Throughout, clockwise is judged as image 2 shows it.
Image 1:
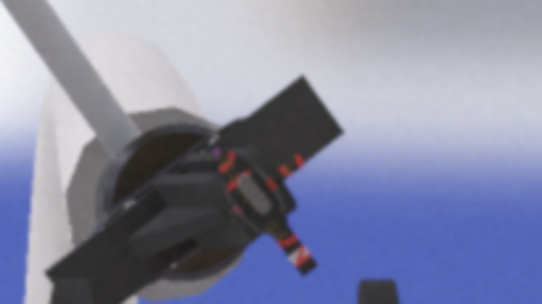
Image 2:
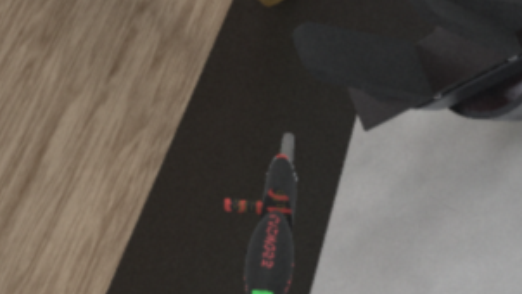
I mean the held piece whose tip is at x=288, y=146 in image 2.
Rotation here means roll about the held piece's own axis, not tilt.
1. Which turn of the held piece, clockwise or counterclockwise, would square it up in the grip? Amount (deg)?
0 deg
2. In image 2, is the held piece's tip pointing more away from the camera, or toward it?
Away
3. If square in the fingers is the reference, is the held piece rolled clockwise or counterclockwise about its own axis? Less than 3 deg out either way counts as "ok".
ok
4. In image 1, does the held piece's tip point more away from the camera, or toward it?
Toward
